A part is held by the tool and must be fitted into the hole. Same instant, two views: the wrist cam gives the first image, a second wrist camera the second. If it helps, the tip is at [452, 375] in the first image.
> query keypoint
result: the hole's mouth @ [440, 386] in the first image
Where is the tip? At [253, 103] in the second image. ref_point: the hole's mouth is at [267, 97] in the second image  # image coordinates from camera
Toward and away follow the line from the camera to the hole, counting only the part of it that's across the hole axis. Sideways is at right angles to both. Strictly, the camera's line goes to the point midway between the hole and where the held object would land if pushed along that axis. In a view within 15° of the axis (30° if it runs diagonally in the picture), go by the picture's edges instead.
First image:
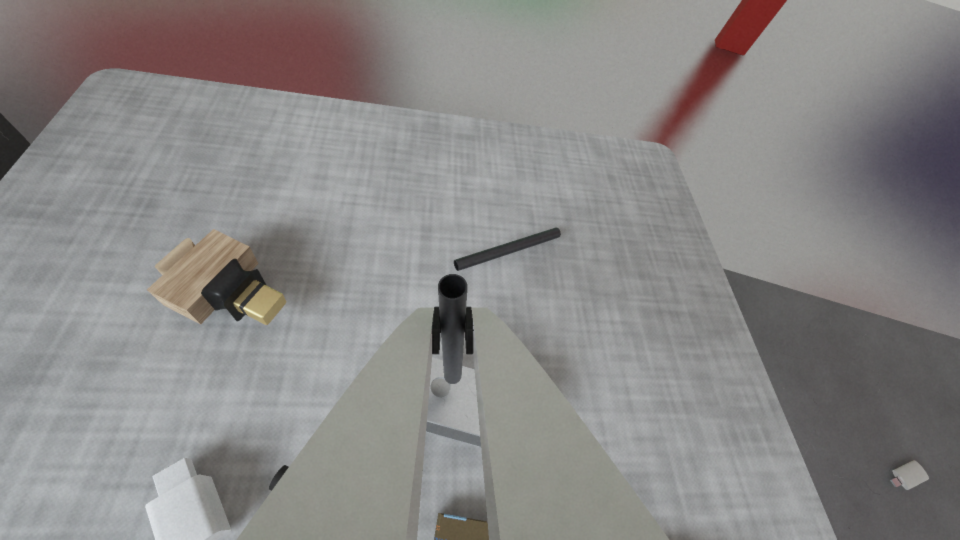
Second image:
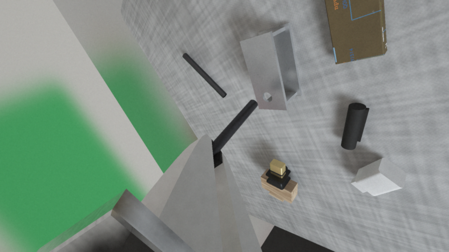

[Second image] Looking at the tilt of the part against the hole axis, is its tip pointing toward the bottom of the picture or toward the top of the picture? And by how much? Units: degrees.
8 degrees up
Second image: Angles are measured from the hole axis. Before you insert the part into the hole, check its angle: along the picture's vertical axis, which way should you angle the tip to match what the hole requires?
Down
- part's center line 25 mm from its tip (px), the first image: [452, 358]
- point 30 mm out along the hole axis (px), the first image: [447, 369]
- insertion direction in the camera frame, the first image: [-0.17, 0.52, 0.83]
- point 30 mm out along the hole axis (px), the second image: [249, 112]
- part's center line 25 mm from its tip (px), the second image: [238, 120]
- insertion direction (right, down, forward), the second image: [0.67, -0.53, 0.52]
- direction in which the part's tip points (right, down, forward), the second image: [0.59, -0.63, 0.50]
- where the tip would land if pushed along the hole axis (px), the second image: [265, 94]
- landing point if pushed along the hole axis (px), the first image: [447, 385]
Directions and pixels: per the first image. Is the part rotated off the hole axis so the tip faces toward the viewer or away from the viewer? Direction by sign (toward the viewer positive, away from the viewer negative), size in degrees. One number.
-3
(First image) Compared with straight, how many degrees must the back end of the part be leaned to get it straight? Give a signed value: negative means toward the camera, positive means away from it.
+3°
